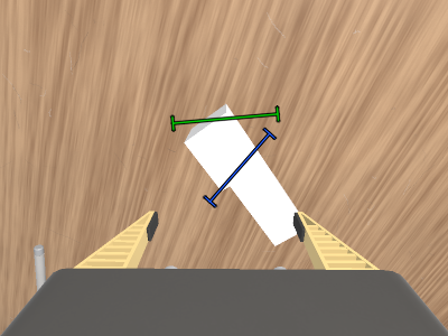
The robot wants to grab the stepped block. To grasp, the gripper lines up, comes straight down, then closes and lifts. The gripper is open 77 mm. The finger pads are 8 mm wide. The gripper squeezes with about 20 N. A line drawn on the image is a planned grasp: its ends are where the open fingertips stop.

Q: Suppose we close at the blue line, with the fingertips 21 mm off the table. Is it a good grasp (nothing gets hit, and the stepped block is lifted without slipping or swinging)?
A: No.
